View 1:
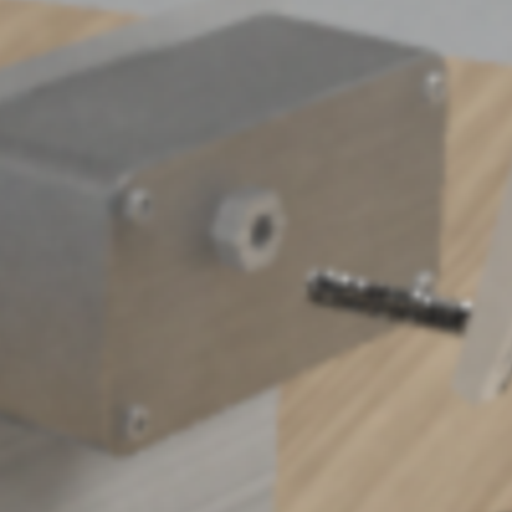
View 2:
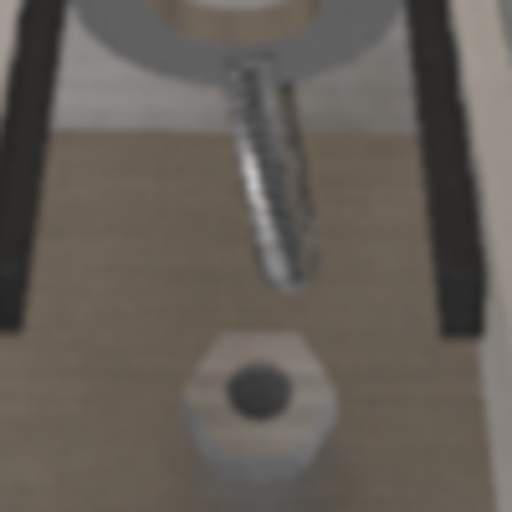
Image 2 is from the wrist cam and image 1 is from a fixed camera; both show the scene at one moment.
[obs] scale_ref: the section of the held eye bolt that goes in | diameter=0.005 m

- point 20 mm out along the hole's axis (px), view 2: (264,249)
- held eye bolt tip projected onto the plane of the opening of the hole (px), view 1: (251,268)
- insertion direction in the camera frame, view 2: [-0.02, 0.65, 0.76]
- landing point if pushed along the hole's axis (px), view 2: (286,337)
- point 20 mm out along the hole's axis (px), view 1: (380,265)
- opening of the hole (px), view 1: (261,232)
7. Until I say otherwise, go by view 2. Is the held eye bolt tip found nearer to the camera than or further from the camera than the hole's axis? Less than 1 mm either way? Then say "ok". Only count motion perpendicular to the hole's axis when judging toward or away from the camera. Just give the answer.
further
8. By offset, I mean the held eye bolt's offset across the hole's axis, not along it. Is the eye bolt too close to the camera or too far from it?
Too far
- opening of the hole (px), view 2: (259,391)
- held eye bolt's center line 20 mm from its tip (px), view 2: (262,113)
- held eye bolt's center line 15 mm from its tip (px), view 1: (410,307)
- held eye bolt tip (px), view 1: (312,286)
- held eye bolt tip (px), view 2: (289,265)
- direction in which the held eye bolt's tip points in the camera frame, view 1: [-0.85, -0.19, 0.50]
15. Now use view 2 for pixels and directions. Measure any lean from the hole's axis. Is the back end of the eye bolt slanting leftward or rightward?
It slants leftward.
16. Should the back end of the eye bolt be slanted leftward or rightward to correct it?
It should be slanted rightward.
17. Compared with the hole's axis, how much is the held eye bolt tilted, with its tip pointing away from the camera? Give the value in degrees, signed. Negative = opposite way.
1
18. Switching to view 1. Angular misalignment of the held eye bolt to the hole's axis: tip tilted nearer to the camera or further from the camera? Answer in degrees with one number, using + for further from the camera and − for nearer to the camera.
-6
